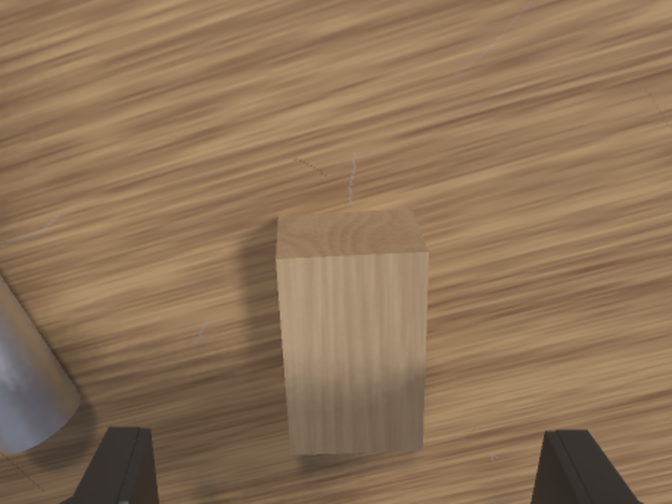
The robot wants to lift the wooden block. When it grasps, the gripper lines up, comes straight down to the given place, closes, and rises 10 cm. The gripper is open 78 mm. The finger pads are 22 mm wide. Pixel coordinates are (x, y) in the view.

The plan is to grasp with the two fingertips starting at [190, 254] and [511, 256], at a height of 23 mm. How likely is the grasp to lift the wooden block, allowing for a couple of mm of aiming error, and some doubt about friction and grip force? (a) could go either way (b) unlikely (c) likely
c
